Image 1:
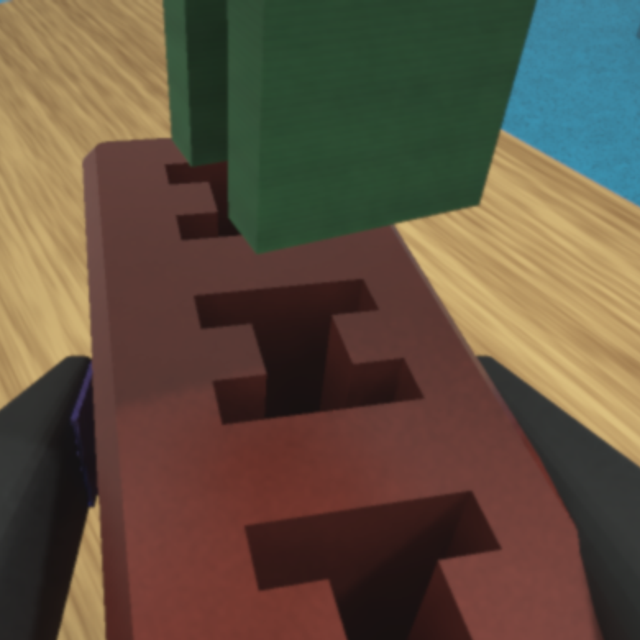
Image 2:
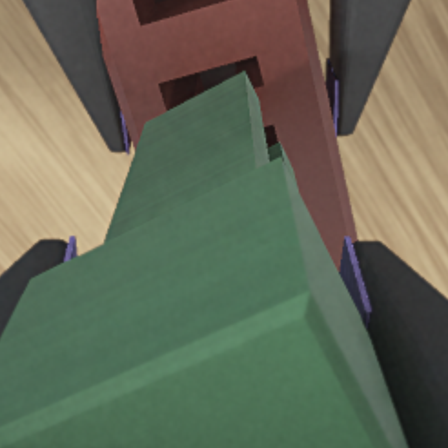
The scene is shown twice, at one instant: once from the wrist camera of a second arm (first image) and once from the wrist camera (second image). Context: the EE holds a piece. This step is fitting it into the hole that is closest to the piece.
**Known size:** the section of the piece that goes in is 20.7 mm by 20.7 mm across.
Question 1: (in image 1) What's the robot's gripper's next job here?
Turn the piece 11.9 degrees clockwise, as seen from its rear end. Then guide it straight in.

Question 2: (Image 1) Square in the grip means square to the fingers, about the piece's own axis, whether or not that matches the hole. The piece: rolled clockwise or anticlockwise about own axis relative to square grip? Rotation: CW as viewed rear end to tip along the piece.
Anticlockwise

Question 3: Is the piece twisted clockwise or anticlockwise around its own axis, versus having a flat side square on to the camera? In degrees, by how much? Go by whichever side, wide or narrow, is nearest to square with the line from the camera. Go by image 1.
29.2 degrees anticlockwise
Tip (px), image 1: x=316, y=170
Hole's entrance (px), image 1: x=300, y=343
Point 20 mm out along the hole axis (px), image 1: x=316, y=177
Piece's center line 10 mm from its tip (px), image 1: x=327, y=54
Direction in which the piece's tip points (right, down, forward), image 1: [-0.03, 0.70, 0.71]
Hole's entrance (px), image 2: x=220, y=118
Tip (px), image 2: x=219, y=146
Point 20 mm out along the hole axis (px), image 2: x=220, y=145
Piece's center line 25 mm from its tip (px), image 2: x=219, y=190
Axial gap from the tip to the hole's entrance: 2.1 cm
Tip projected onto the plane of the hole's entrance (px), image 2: x=220, y=118
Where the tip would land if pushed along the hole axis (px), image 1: x=300, y=343
